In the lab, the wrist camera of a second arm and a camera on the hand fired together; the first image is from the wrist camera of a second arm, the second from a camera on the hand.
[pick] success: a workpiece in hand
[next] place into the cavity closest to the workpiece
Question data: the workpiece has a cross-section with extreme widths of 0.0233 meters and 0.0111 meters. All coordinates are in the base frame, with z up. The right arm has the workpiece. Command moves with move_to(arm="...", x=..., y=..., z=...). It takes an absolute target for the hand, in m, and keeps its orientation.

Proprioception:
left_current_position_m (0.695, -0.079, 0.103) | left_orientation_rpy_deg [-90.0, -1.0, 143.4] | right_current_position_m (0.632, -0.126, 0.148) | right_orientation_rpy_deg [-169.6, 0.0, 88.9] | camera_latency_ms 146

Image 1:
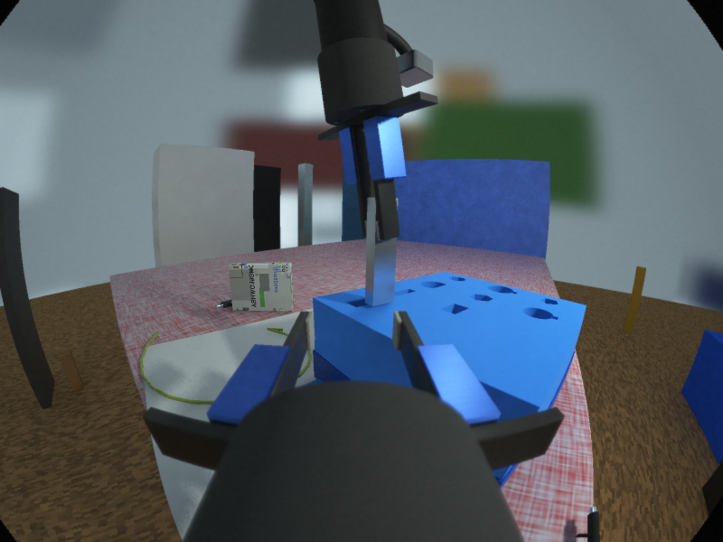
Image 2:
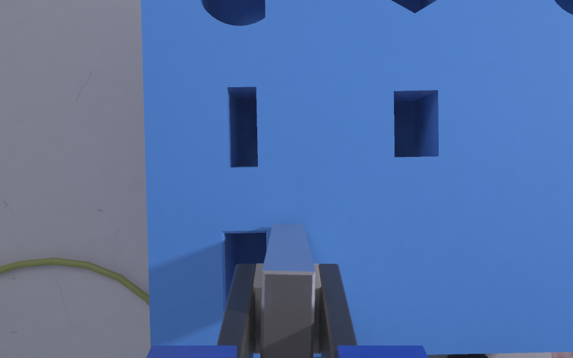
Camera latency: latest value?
146 ms
